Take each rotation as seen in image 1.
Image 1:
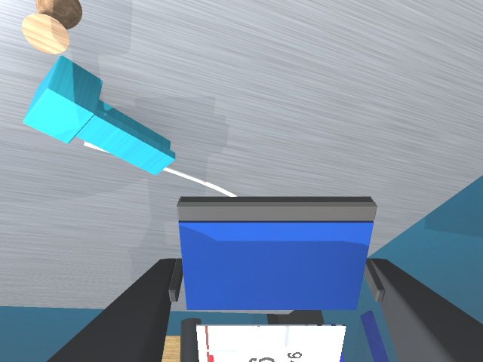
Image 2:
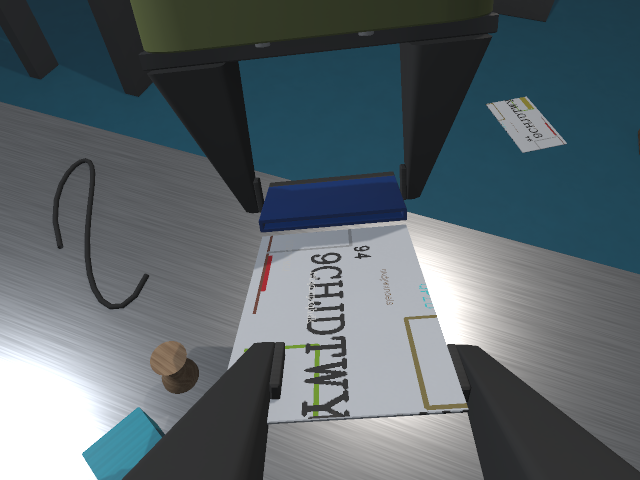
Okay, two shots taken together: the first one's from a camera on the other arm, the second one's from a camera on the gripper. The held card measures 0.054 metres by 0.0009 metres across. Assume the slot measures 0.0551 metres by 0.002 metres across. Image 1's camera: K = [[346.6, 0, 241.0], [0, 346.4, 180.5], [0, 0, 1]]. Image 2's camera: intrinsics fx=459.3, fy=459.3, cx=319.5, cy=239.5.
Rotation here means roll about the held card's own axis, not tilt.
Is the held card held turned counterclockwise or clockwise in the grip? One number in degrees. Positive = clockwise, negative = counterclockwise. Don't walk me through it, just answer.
6.2
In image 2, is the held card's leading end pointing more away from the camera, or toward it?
away
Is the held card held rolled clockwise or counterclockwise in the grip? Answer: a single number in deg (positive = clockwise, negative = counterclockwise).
6.2
